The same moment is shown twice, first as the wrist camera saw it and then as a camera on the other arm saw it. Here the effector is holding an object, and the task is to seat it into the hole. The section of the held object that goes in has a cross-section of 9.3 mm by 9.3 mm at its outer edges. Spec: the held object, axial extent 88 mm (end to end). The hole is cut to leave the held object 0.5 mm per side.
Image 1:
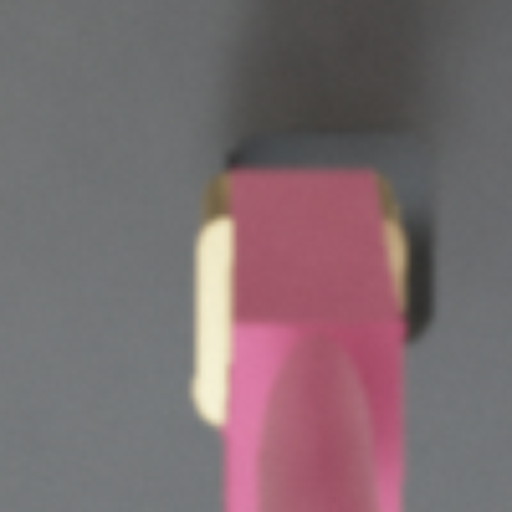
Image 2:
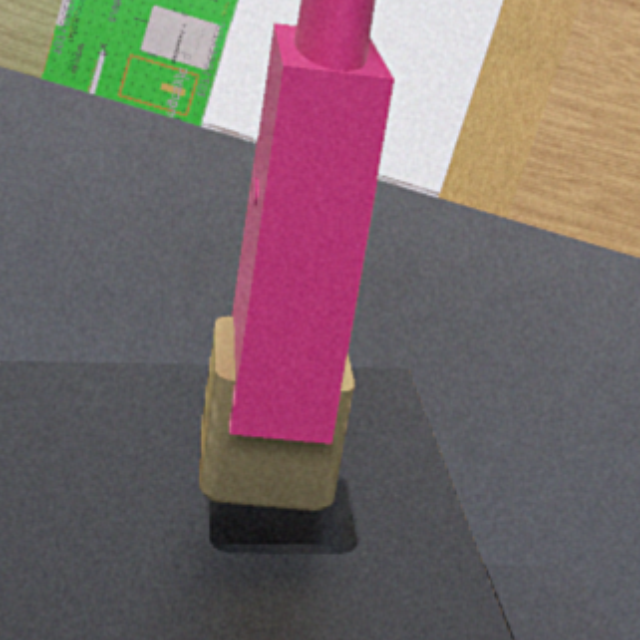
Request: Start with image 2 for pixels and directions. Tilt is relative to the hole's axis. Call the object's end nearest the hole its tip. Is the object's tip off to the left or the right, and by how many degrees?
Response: The left, 5°
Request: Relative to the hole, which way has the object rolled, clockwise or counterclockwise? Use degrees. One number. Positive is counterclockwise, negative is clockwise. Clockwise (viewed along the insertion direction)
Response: 0
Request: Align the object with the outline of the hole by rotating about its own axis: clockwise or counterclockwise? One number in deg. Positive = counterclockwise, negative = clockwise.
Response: 0
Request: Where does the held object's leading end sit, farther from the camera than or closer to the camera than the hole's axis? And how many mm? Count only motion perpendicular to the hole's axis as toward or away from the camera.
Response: closer, 1 mm
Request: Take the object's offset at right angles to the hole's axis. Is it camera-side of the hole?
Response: Yes.
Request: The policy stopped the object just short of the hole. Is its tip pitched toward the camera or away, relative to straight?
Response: Its tip is pitched away from the camera.
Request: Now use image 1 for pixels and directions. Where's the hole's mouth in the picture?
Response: [329, 238]
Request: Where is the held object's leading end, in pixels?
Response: [296, 265]
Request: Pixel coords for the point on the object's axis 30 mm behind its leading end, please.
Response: [313, 476]
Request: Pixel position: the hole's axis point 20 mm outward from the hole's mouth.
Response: [305, 336]
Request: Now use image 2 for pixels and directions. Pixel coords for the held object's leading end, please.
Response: [264, 468]
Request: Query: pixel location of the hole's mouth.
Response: [281, 509]
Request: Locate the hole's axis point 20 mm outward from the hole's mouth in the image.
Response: [296, 247]
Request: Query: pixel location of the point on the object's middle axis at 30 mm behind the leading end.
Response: [328, 59]
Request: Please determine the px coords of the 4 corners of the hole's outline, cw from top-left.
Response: [208, 471], [343, 472], [361, 552], [209, 551]
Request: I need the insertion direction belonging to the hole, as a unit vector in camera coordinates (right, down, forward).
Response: [-0.05, 0.97, 0.23]
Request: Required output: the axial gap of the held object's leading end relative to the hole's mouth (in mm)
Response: 4 mm
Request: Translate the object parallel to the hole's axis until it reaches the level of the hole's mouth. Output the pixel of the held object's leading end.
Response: [261, 513]
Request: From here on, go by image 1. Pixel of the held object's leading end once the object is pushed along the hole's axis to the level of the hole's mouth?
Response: [301, 249]
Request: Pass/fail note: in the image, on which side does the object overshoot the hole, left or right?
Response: Left
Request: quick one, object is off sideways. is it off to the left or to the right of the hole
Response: to the left
